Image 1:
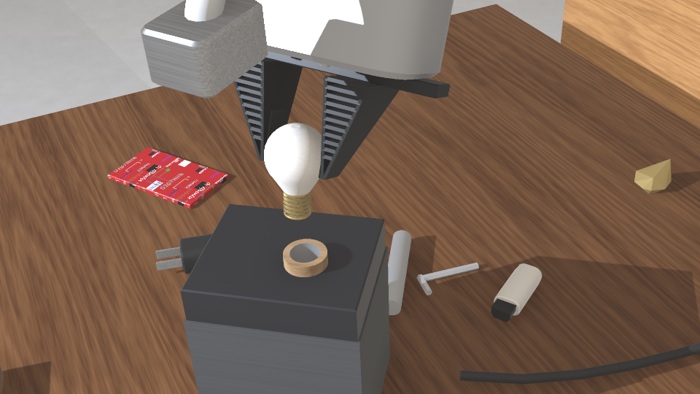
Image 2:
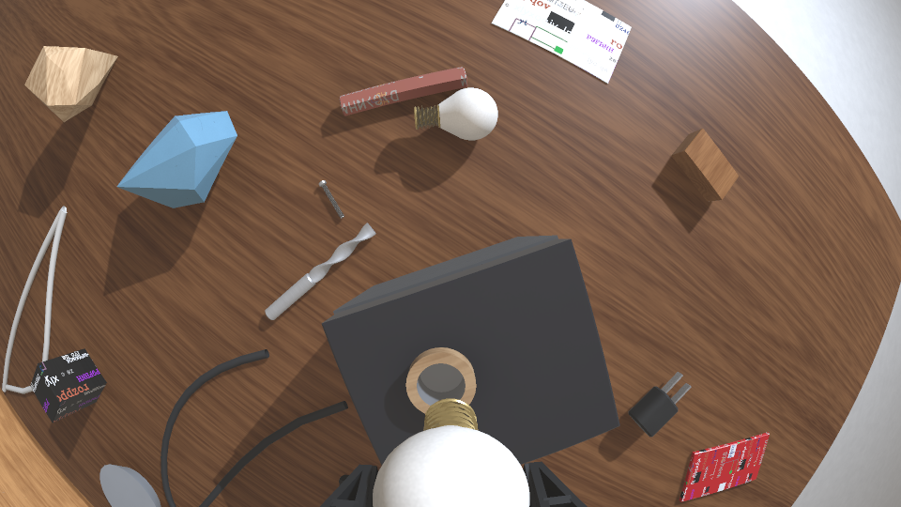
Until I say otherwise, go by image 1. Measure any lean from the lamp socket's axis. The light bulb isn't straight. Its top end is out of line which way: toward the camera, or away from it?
away

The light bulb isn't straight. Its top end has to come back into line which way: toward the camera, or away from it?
toward

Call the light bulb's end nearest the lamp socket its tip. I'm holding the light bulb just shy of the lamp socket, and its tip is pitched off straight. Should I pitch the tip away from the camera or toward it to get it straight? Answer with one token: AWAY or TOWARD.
AWAY

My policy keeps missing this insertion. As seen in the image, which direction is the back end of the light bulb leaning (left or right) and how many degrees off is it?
Right, 3.5 degrees

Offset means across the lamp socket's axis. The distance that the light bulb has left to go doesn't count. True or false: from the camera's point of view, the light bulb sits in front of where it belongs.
False

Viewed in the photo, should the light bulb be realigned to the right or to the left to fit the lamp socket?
Right

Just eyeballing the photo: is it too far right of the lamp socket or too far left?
It's too far left.

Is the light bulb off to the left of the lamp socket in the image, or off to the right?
It's off to the left.
